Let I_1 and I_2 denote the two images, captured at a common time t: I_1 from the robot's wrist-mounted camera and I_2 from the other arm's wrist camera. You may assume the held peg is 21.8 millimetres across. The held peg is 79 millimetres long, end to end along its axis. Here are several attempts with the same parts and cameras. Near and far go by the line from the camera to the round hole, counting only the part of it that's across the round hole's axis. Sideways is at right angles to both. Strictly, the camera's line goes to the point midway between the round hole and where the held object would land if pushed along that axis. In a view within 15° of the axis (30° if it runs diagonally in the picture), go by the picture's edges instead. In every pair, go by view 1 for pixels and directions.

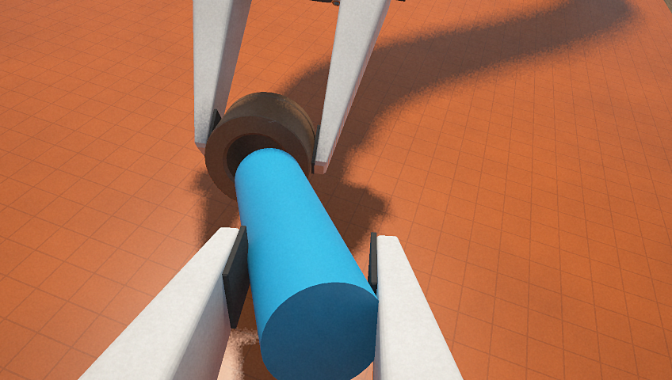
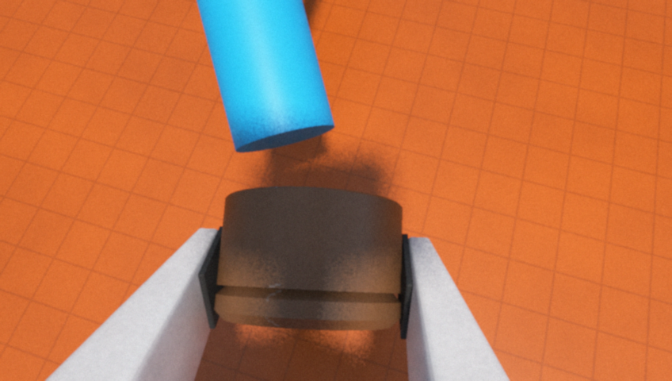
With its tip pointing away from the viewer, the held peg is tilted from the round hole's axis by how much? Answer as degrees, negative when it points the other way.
17

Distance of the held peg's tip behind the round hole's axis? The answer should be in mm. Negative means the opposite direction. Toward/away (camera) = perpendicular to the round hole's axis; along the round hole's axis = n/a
-4.4

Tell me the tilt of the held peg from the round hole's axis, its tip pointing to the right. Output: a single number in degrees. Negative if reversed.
-13

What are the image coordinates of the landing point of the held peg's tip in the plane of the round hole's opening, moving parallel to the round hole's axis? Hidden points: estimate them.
[276, 160]

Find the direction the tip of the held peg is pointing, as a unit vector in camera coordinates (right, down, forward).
[-0.25, -0.35, 0.90]

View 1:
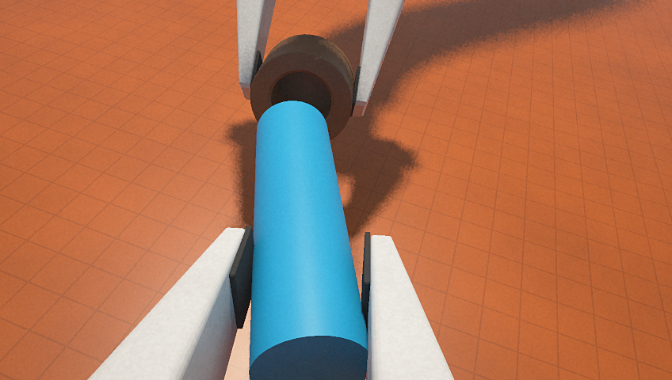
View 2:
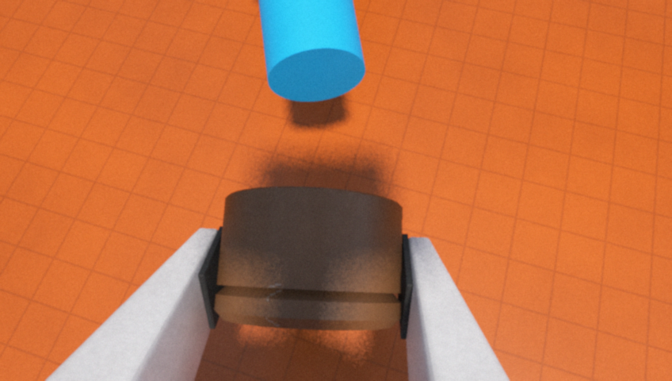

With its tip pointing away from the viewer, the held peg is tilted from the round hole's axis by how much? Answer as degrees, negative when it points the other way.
-2

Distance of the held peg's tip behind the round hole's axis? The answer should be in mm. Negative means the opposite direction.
-2.2

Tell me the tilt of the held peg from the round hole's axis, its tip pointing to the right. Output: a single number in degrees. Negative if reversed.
-12

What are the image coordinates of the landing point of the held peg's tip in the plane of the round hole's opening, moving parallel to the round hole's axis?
[303, 97]

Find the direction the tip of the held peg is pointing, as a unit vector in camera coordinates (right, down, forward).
[-0.11, -0.63, 0.77]

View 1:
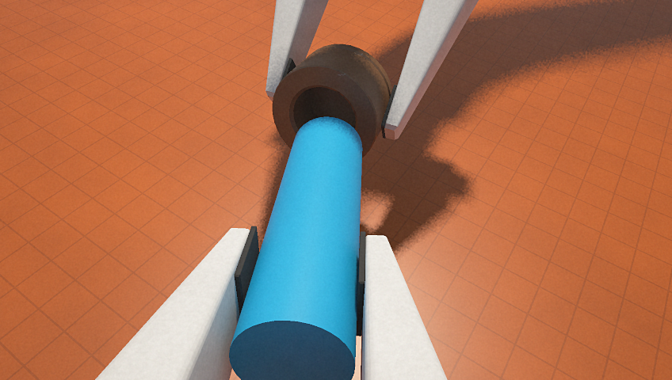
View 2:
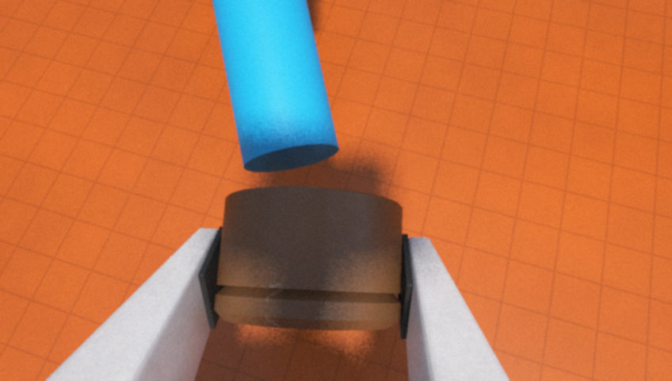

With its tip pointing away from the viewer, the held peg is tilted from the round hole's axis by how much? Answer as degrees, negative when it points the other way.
10

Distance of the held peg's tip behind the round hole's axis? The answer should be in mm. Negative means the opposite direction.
0.3

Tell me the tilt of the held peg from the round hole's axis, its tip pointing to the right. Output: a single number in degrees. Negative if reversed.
-11

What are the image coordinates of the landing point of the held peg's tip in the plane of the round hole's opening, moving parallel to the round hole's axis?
[338, 133]

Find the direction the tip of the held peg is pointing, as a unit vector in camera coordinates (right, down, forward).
[0.07, -0.54, 0.84]

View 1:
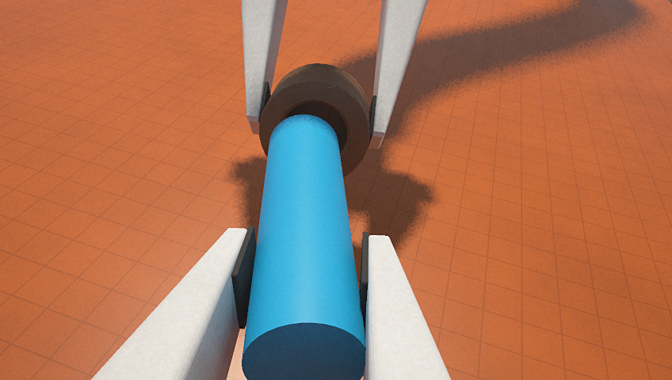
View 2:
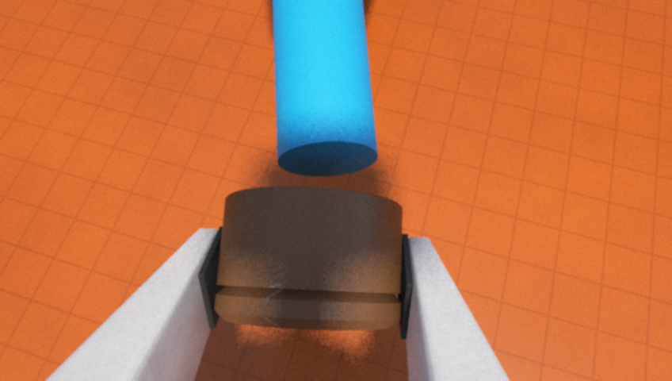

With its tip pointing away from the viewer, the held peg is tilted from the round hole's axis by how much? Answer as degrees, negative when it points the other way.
-4

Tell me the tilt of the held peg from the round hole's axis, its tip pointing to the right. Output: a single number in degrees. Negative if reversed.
-7

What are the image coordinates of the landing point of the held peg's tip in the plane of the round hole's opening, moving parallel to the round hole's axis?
[307, 134]

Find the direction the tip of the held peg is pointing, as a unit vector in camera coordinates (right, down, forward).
[-0.06, -0.55, 0.83]

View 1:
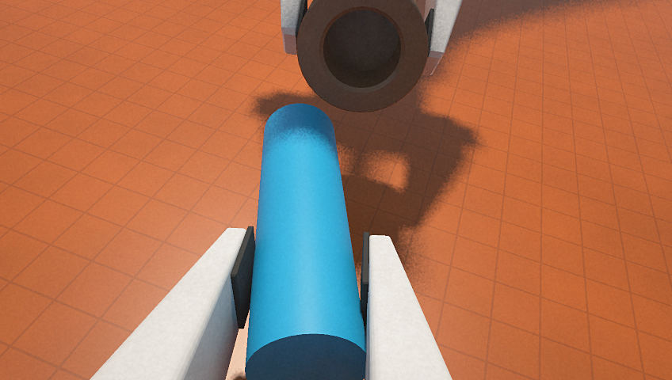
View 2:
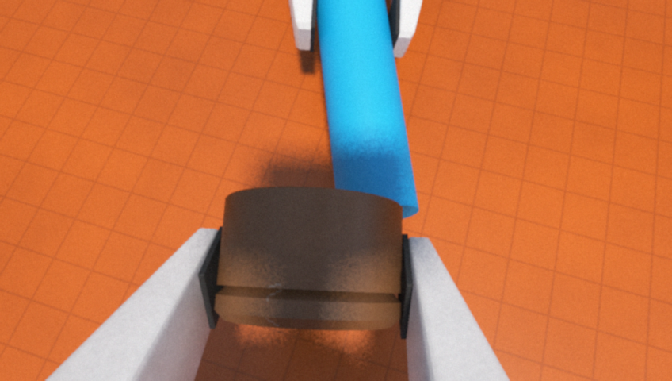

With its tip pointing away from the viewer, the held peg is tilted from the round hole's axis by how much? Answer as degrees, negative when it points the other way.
-4

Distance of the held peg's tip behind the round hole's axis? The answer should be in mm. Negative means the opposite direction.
28.5

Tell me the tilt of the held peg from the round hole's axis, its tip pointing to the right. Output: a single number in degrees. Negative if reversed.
-9

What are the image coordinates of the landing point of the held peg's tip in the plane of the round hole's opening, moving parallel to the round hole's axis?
[300, 131]

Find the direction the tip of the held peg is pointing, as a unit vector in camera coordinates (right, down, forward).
[-0.08, -0.61, 0.78]

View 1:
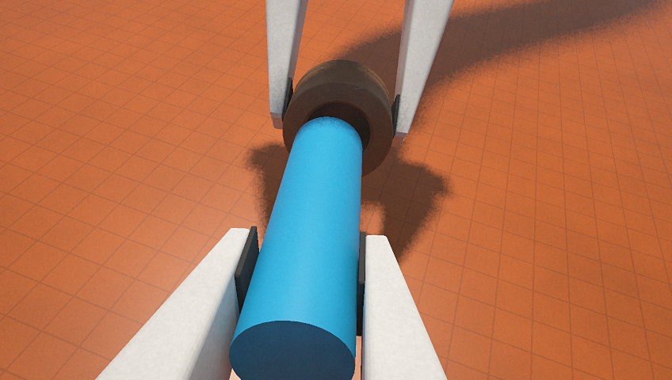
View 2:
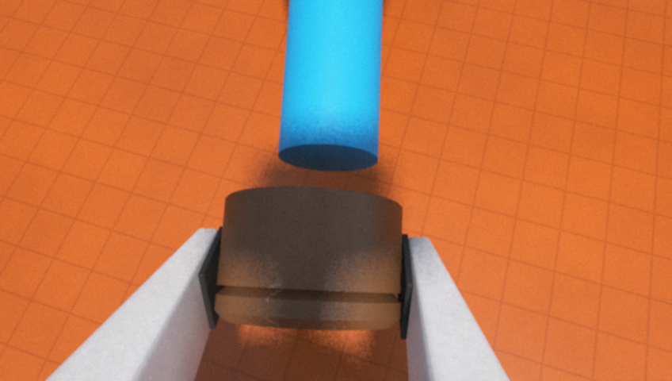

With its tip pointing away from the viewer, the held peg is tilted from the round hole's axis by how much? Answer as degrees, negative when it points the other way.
0

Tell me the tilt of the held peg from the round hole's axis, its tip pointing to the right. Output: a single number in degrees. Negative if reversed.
0

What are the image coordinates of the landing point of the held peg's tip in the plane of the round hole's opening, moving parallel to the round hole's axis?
[330, 134]

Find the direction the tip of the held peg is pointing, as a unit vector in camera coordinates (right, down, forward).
[0.07, -0.54, 0.84]
